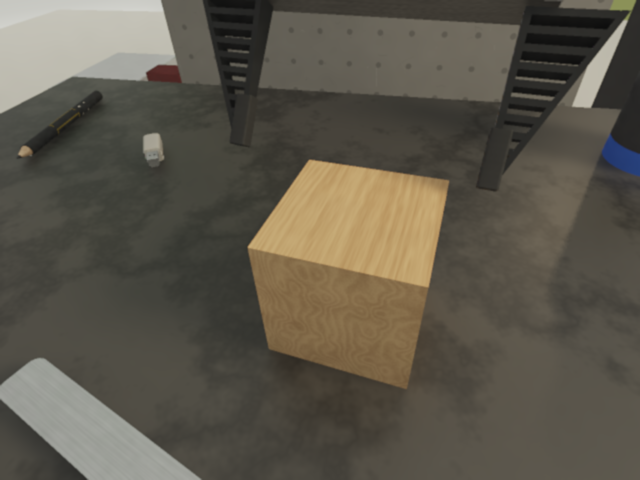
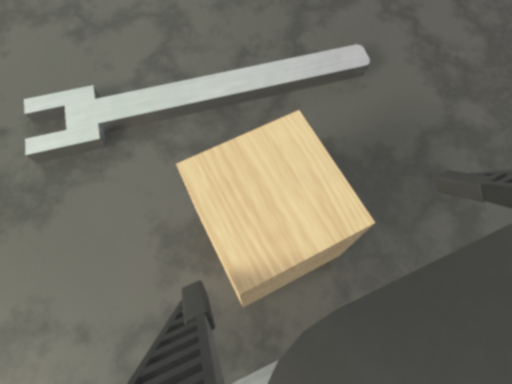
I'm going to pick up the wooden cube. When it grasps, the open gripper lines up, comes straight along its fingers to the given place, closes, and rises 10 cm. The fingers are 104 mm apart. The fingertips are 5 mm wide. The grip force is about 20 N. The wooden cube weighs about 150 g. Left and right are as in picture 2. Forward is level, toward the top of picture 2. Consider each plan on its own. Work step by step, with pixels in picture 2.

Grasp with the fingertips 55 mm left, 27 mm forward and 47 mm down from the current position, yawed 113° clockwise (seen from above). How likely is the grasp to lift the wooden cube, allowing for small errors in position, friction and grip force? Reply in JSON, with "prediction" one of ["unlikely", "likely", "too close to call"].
Open fingertips: (209, 128) and (204, 307)
Their height above the table: 19 mm
Way in: clear.
The fingers overlap it by 18 mm from their tips.
They meet a corner or a slope.
That's too steep for friction to hold.
Answer: {"prediction": "unlikely"}

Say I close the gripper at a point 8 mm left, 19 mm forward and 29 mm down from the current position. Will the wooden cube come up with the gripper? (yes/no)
Open fingertips: (196, 254) and (383, 174)
Their height above the table: 37 mm
Way in: clear.
The fingers overlap it by 33 mm from their tips.
Width at the pads: 64 mm
Once gripped, the pads press on it about 5° from head-on.
Weight: about 150 g
Center of mass: (269, 215)
The pads can hold that.
Answer: yes

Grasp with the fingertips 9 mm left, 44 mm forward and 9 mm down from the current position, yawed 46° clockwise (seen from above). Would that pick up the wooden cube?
Open fingertips: (196, 112) and (404, 185)
Their height above the table: 58 mm
Way in: clear.
The fingers overlap it by 8 mm from their tips.
They meet a corner or a slope.
That's too steep for friction to hold.
Answer: No

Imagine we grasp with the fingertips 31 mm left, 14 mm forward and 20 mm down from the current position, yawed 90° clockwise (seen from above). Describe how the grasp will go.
Open fingertips: (209, 128) and (301, 323)
Their height above the table: 47 mm
Way in: clear.
The fingers overlap it by 21 mm from their tips.
Width at the pads: 63 mm
Once gripped, the pads press on it head-on.
Weight: about 150 g
Center of mass: (269, 215)
The pads can hold that.
Answer: It's held firmly, and lifts cleanly.

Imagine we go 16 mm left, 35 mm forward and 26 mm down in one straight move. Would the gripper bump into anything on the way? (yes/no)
Path of the gripper's tip: (326, 232) to (278, 179)
Height above the table: 66 mm to 40 mm
Nothing is in the way.
Answer: no

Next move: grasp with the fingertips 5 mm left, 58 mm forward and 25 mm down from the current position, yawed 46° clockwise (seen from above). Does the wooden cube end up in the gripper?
Open fingertips: (210, 107) and (396, 173)
Their height above the table: 42 mm
Way in: clear.
The fingers overlap it by 27 mm from their tips.
They meet a corner or a slope.
That's too steep for friction to hold.
Answer: No.
